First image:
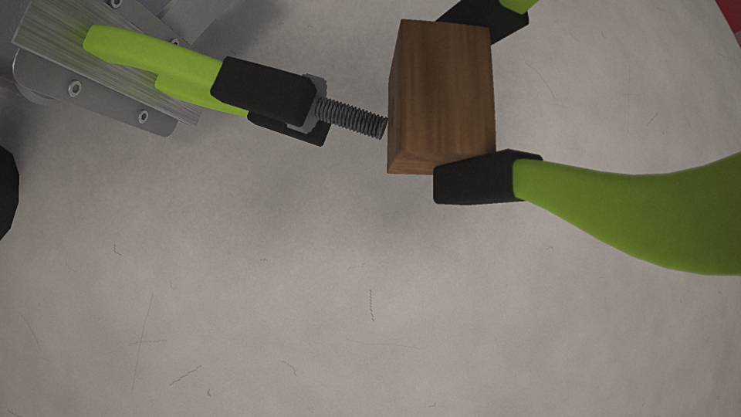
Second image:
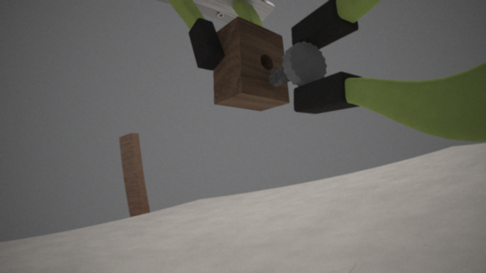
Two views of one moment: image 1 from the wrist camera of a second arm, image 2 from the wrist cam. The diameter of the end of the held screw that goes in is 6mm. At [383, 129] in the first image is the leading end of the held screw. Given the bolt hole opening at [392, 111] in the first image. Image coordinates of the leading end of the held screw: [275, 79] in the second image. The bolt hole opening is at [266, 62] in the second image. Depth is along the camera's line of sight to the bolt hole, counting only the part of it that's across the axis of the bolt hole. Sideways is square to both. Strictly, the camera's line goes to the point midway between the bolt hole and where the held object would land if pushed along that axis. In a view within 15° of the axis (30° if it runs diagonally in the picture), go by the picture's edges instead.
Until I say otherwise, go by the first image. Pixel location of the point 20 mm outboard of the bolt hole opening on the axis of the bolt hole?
[301, 109]
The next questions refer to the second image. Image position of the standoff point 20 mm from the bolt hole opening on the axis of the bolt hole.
[307, 43]
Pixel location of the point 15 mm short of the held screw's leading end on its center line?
[296, 69]
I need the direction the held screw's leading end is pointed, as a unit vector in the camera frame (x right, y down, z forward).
[-0.36, 0.03, 0.93]
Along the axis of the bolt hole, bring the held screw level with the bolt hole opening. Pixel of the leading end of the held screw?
[272, 80]
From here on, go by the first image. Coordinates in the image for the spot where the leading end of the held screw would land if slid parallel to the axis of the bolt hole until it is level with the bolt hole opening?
[389, 129]
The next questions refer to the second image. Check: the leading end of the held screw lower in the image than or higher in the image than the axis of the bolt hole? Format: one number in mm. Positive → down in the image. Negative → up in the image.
7.5
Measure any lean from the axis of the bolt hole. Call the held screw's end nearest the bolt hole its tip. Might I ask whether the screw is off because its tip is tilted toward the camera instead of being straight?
No
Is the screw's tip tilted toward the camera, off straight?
No.
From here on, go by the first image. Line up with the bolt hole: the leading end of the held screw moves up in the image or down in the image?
Up
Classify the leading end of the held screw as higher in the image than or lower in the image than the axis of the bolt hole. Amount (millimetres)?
4.1 mm lower
